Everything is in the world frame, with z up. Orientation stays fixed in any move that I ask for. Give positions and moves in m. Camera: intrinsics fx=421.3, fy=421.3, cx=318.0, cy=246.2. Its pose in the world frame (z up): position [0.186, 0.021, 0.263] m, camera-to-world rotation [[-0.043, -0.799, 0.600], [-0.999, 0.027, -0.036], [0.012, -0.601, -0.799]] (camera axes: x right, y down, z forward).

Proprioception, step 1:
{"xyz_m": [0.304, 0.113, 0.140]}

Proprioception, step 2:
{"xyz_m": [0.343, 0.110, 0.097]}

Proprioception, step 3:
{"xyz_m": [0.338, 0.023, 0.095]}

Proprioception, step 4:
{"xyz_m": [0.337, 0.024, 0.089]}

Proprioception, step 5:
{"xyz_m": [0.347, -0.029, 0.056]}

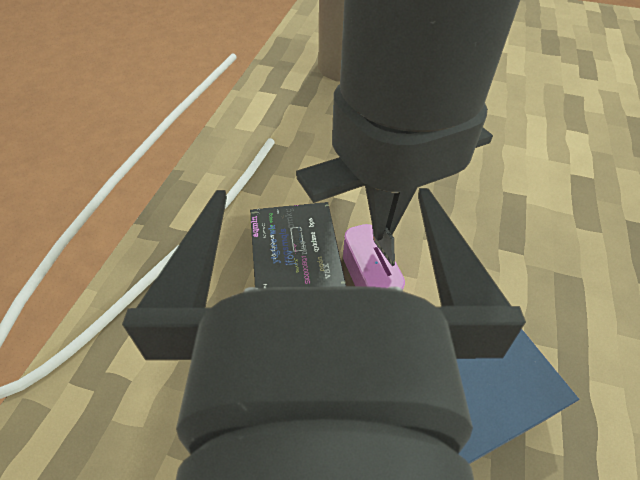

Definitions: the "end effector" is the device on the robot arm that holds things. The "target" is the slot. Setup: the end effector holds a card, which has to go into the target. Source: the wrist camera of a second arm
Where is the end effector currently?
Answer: [0.347, -0.029, 0.056]
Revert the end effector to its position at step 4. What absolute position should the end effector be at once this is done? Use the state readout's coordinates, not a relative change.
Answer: [0.337, 0.024, 0.089]
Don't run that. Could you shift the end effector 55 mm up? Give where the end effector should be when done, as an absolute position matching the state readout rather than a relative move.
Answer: [0.347, -0.029, 0.111]
